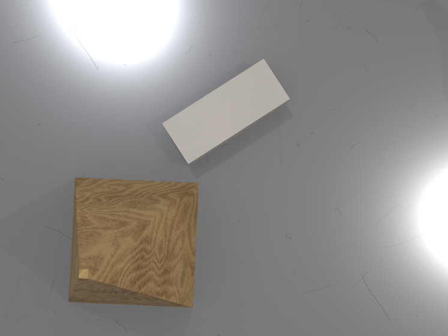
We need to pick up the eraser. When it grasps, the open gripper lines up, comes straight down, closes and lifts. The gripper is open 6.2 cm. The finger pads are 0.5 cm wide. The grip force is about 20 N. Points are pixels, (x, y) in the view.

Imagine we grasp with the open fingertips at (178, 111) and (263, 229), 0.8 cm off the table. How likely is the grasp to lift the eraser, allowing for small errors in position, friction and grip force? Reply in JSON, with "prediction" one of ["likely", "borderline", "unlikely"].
{"prediction": "borderline"}
